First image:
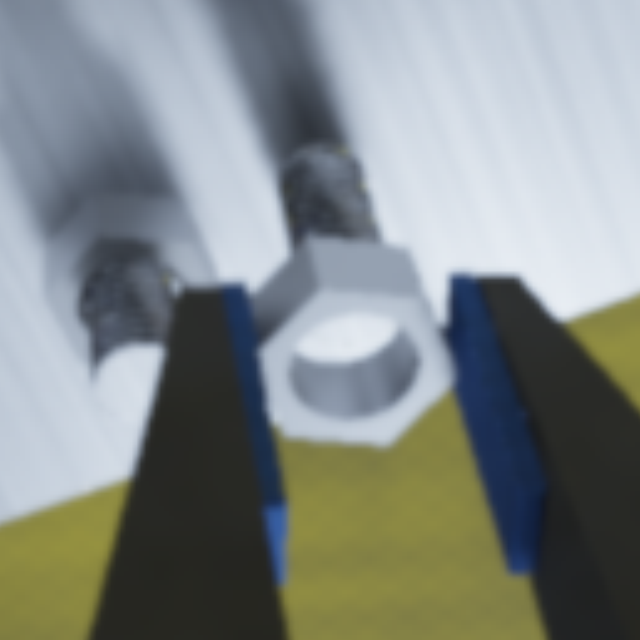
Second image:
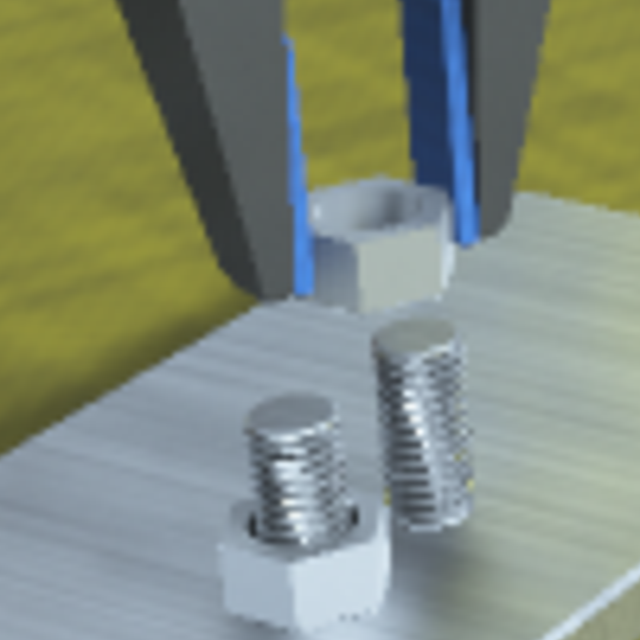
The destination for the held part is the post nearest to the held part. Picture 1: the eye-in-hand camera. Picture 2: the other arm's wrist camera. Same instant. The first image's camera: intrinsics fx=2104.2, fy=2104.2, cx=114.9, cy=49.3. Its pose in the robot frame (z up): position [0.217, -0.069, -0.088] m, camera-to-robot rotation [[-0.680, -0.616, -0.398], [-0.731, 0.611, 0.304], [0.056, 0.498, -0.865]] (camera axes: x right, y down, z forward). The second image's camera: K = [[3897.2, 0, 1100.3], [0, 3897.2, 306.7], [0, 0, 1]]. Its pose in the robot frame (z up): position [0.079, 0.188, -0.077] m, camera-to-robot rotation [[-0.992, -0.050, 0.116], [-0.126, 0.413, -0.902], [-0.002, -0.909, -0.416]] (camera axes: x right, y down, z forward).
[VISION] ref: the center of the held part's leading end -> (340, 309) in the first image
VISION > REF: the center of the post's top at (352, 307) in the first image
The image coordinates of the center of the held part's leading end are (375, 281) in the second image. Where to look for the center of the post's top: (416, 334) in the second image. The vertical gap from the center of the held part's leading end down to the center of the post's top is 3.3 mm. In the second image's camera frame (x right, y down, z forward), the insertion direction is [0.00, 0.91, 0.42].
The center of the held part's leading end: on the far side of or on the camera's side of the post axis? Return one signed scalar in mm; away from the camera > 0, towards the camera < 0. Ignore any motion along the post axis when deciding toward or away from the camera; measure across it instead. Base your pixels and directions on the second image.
1.4
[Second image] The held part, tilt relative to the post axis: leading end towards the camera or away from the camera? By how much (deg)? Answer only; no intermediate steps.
0.0°
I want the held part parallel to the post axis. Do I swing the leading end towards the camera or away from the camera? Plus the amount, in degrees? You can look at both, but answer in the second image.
0.0°
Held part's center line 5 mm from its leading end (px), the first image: (354, 367)
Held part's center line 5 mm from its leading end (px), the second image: (368, 210)
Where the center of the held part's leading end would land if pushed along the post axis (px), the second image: (379, 328)
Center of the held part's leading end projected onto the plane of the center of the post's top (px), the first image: (331, 273)
